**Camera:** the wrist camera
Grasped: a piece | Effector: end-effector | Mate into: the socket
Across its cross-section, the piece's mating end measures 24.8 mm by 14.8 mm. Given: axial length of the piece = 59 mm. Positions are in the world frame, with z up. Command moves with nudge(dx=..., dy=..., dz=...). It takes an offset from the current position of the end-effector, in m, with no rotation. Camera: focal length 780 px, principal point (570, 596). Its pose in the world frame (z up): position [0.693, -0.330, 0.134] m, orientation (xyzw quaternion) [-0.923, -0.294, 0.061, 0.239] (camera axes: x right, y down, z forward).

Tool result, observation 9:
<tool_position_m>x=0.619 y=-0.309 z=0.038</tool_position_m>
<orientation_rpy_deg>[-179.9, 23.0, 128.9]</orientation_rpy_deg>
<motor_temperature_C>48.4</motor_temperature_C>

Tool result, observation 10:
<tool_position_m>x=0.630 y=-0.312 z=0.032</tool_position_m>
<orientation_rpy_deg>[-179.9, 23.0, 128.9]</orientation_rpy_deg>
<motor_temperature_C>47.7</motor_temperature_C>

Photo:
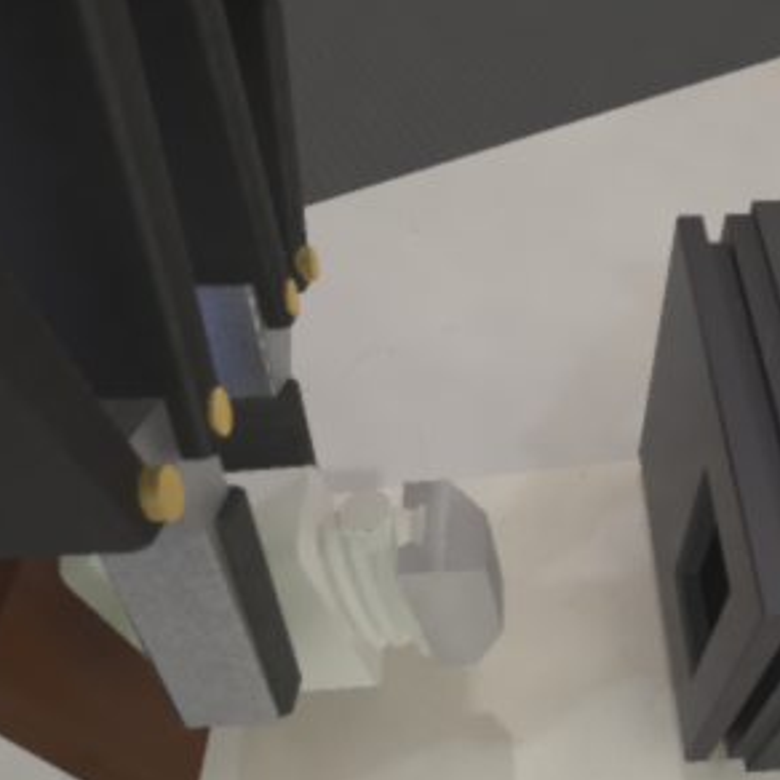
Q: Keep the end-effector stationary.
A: nudge(dx=0.000, dy=0.000, dz=0.000)
